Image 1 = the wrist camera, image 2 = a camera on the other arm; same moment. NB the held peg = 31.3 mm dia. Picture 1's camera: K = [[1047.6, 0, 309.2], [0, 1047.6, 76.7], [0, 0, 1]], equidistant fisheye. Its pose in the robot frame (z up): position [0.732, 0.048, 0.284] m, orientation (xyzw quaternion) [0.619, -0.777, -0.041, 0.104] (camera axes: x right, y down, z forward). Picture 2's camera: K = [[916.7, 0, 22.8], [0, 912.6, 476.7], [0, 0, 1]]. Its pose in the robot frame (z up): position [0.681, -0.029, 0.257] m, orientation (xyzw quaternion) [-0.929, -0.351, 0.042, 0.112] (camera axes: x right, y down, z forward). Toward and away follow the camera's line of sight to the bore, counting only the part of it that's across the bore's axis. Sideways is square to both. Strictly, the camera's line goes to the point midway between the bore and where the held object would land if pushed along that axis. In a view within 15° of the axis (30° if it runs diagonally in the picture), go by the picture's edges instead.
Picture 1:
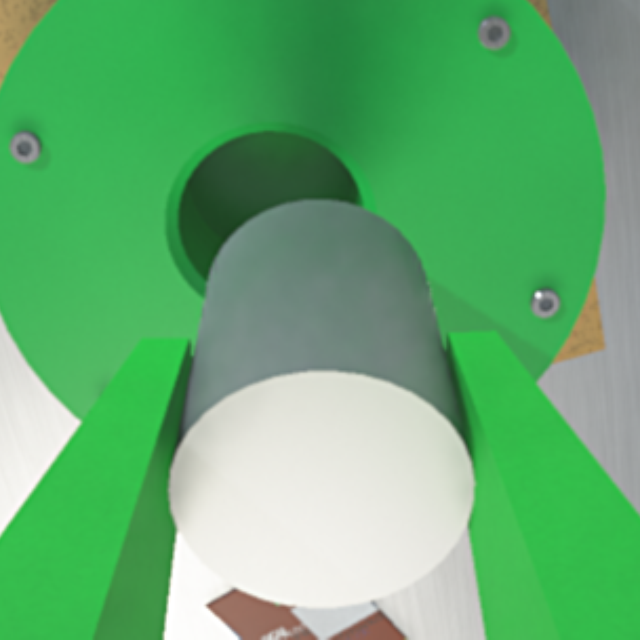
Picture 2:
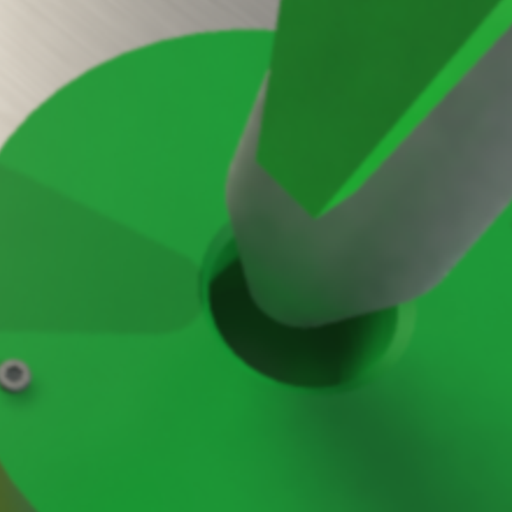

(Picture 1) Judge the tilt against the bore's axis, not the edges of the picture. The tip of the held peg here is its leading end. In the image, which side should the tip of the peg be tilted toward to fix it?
Left

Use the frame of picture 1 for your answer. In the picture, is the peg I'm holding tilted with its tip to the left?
No

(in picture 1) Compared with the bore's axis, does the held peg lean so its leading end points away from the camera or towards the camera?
towards

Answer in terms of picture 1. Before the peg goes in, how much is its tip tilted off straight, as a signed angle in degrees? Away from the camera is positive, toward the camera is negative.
-3°
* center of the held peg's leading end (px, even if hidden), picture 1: (316, 248)
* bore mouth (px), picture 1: (271, 225)
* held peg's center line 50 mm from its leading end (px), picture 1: (320, 427)
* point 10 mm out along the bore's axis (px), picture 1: (271, 247)
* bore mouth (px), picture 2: (307, 293)
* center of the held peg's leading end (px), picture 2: (297, 282)
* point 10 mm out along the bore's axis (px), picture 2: (330, 261)
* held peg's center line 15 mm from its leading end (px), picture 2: (334, 221)
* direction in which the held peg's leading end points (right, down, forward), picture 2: [-0.05, 0.35, 0.94]
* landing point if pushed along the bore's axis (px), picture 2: (275, 315)
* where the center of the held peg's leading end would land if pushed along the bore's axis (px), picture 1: (313, 224)
